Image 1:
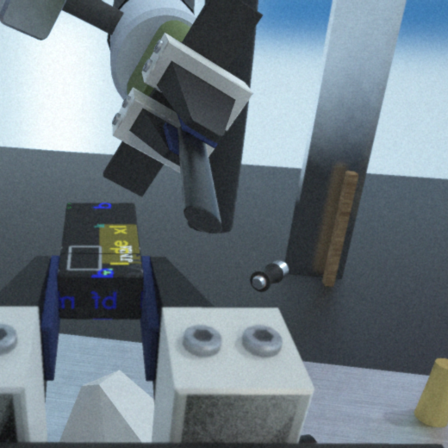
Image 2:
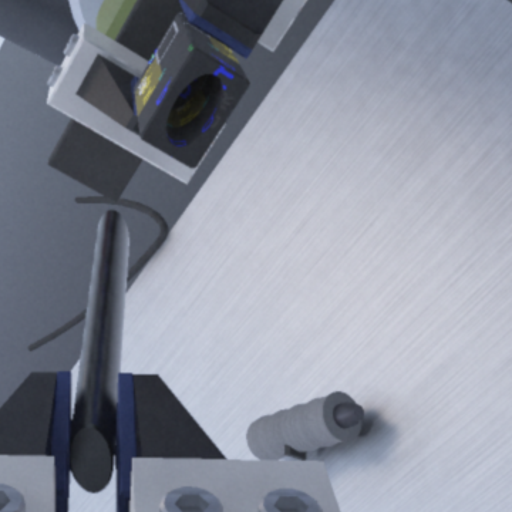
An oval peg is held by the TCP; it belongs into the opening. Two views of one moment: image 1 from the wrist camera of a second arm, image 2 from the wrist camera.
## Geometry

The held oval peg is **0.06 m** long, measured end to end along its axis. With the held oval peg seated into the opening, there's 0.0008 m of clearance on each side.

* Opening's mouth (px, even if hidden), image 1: [100, 222]
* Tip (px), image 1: [203, 220]
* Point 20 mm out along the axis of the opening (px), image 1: [101, 188]
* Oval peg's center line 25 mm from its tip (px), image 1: [197, 179]
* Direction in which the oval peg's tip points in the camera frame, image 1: [-0.09, 0.54, -0.83]
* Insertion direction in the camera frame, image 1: [0.00, 0.53, -0.85]
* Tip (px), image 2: [113, 238]
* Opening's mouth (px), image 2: [194, 111]
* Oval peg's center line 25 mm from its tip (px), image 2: [105, 311]
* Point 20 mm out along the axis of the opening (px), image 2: [206, 148]
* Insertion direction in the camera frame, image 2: [0.00, -0.53, 0.85]
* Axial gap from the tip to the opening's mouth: 0.5 mm
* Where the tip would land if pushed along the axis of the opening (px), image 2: [113, 237]
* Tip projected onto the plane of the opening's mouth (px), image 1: [203, 221]
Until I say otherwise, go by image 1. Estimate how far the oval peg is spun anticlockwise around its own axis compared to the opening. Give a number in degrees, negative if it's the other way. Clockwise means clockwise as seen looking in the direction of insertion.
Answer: +33
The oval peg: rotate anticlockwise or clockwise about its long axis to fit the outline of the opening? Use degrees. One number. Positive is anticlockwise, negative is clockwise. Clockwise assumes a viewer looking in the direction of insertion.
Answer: -33
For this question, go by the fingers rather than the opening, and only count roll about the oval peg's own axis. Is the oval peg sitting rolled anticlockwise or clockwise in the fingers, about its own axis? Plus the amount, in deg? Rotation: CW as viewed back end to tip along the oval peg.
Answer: 4° anticlockwise
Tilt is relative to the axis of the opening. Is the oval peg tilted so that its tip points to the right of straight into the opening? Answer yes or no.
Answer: no
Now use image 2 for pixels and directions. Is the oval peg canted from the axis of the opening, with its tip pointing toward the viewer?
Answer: Yes
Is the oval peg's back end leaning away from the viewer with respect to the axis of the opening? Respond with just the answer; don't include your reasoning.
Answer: Yes
